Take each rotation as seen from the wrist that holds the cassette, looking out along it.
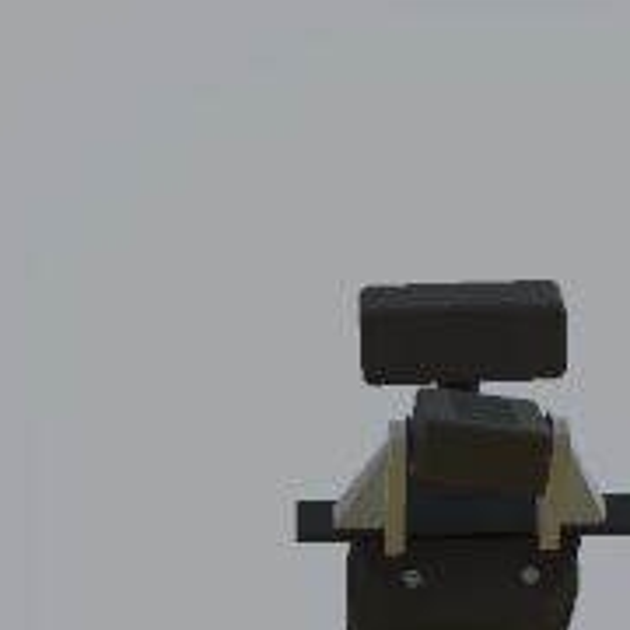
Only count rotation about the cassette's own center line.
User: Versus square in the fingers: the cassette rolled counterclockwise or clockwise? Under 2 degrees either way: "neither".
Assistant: counterclockwise
